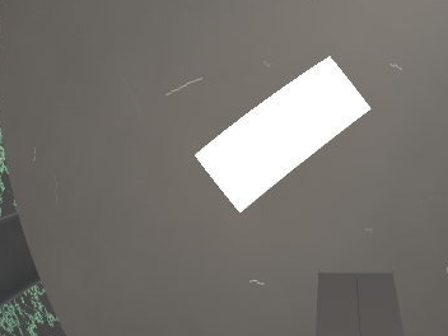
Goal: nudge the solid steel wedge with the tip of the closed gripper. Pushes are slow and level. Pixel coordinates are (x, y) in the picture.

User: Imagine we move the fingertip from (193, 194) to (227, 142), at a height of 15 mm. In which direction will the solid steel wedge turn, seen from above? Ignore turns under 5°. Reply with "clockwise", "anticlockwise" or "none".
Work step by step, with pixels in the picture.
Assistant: In the picture, it goes mostly up.
The center of mass is at (270, 142).
The push's line passes left of the center of mass.
Pushing up, left of the center of mass, turns it clockwise.
Answer: clockwise
